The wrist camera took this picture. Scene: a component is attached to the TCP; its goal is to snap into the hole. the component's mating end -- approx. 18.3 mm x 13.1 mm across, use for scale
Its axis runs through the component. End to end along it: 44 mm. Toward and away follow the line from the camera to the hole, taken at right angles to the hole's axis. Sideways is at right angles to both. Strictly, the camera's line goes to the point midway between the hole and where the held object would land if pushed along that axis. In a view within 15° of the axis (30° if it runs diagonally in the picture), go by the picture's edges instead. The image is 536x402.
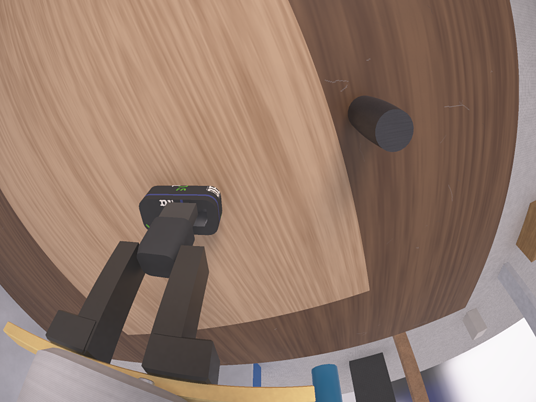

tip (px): (183,211)
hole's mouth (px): (193,217)
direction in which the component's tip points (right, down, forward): [0.04, -0.55, 0.83]
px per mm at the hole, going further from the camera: 1.2
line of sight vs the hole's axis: 38°
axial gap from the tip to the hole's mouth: 6.6 mm
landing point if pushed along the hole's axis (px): (186,205)
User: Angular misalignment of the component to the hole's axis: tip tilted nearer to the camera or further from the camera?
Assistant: nearer
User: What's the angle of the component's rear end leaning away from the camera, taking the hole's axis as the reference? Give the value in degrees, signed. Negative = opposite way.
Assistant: 3
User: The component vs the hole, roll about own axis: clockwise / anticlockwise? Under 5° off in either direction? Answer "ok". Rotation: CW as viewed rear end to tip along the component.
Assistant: ok
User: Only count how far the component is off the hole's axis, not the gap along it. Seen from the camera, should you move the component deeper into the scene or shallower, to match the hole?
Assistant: Deeper
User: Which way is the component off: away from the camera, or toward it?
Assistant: toward
